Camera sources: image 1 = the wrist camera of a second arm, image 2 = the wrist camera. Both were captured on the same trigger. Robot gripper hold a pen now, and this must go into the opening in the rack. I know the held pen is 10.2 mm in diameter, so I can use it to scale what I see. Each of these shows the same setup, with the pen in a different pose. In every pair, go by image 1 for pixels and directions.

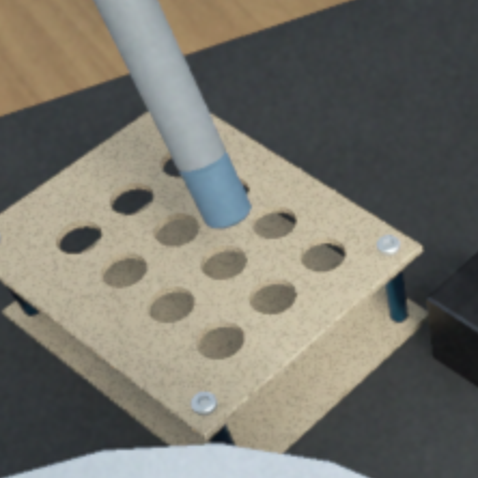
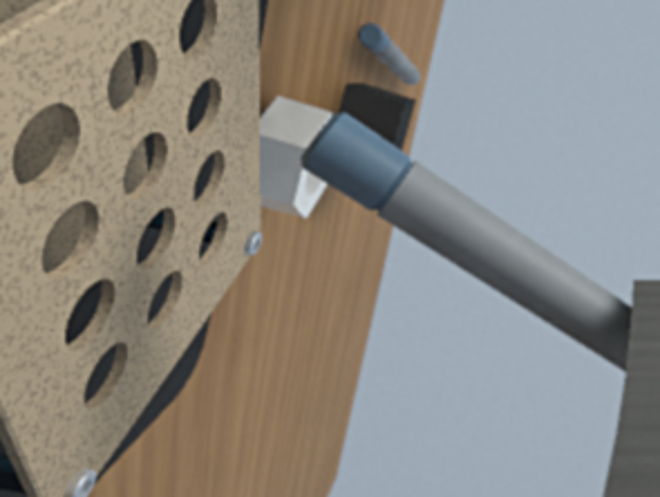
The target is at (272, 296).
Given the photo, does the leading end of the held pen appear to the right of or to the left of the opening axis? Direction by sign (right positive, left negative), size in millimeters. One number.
-3.5
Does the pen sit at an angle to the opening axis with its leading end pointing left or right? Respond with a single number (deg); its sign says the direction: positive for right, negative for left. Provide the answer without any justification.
+7
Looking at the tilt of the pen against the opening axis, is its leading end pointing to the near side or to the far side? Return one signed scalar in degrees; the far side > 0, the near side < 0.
-20
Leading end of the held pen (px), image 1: (230, 218)
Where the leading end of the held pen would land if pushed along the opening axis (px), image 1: (256, 296)

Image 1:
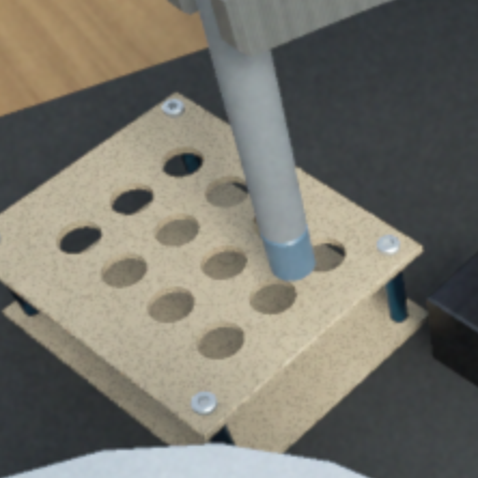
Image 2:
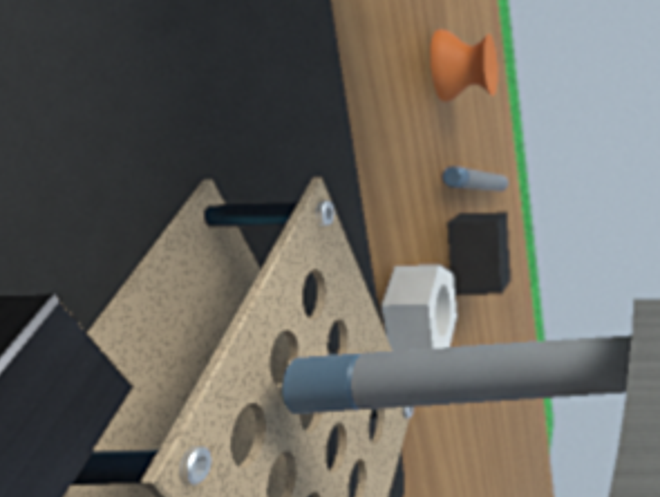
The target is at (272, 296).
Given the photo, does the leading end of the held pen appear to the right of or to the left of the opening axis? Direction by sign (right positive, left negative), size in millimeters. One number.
+6.2
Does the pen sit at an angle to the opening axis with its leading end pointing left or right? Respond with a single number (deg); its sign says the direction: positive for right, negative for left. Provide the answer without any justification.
-1
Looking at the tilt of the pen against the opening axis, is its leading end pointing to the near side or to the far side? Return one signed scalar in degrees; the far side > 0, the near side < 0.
+3
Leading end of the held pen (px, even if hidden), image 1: (293, 266)
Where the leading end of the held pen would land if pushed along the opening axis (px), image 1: (296, 280)
